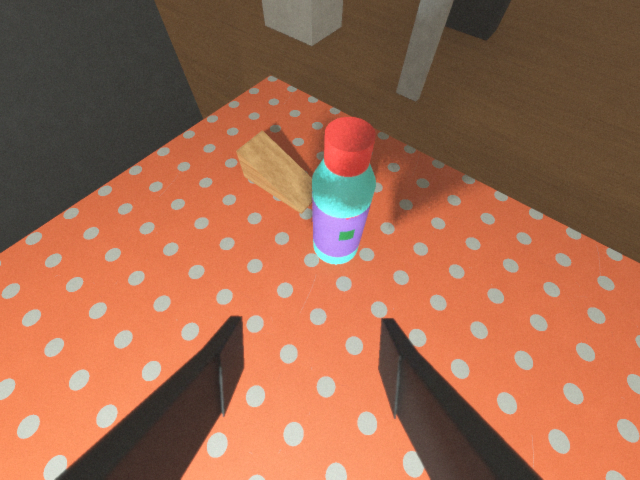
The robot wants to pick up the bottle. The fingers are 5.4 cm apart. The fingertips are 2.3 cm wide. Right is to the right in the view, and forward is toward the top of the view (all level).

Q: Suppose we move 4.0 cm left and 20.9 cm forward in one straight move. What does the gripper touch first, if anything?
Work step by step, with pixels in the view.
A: Path of the gripper's tip: (311, 343) to (263, 53)
Height above the table: 11.7 cm to 11.7 cm
After 8.8 cm, a finger hits the bottle at (341, 156).
Answer: The bottle
